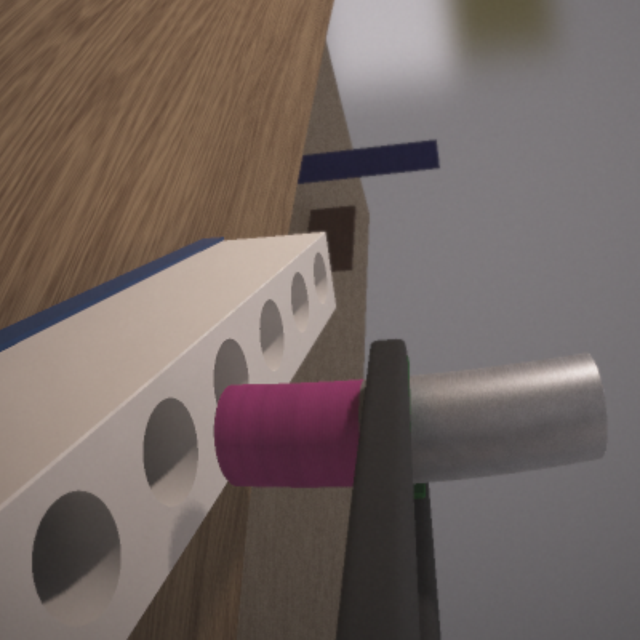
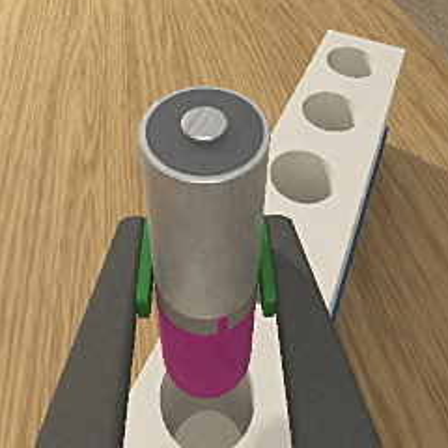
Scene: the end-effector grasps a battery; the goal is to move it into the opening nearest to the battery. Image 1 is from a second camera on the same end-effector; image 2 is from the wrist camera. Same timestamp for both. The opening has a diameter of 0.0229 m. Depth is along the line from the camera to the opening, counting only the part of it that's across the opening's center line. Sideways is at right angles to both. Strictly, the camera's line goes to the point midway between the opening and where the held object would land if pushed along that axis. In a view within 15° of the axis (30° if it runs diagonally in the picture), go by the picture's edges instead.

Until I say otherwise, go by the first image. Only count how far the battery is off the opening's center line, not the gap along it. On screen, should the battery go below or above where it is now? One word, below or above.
below
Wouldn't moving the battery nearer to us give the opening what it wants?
Yes
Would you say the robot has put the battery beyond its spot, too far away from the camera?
Yes
